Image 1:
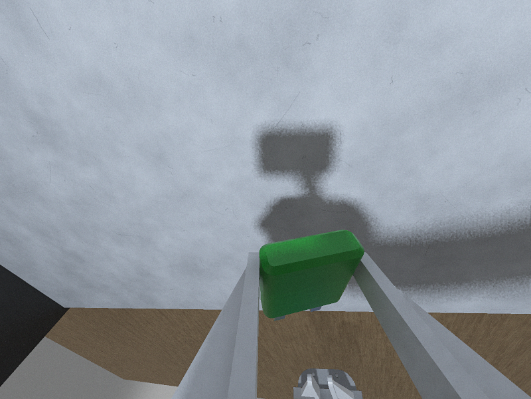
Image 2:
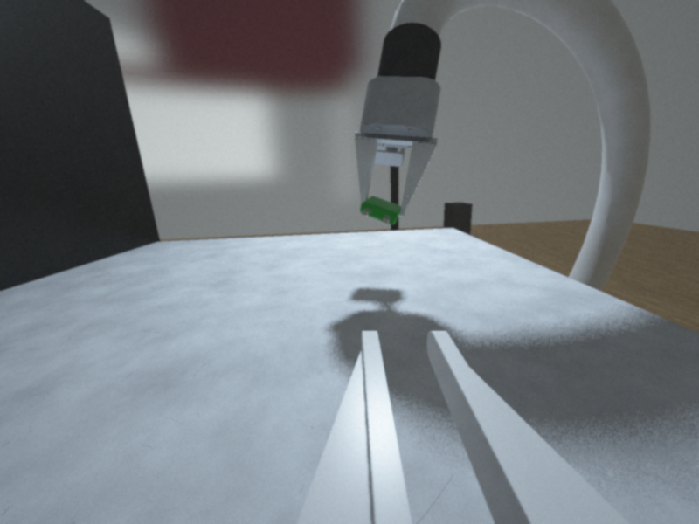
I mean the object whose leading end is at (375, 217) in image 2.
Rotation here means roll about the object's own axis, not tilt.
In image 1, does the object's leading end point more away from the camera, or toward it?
away

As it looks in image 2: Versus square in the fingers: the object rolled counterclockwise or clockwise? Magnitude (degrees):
clockwise, 13°

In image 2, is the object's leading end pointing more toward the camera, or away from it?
toward
